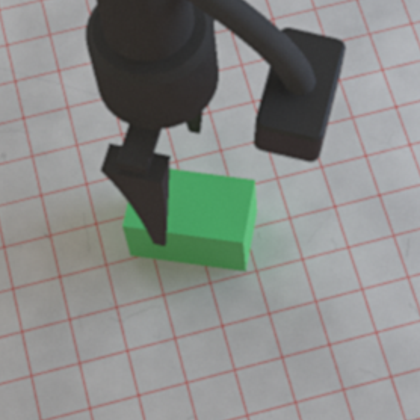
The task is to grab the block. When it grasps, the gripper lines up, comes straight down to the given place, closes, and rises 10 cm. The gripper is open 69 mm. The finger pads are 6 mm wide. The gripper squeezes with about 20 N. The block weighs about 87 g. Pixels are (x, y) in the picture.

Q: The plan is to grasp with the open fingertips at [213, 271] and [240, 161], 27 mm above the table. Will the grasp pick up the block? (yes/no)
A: yes
